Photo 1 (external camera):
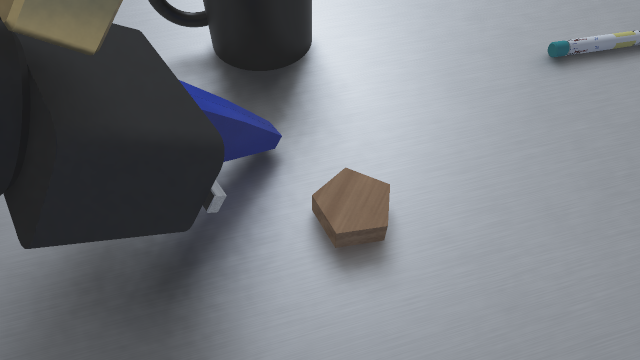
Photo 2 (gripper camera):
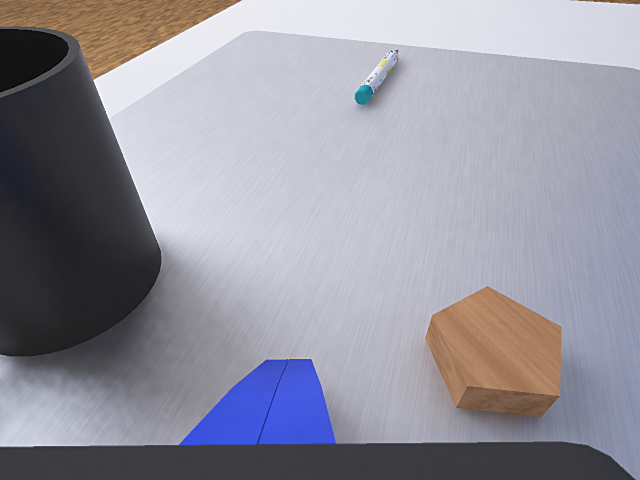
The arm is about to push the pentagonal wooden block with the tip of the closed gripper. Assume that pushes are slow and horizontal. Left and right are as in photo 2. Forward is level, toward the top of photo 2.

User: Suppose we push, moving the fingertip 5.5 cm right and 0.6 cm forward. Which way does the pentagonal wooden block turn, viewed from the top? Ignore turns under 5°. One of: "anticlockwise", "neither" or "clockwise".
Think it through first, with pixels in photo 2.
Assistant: The push goes from (289, 371) to (456, 353).
In photo 2, it goes mostly right.
The center of mass is at (493, 350).
The push's line passes through the center of mass.
Pushing right, through the center of mass, slides it with almost no turn.
Answer: neither
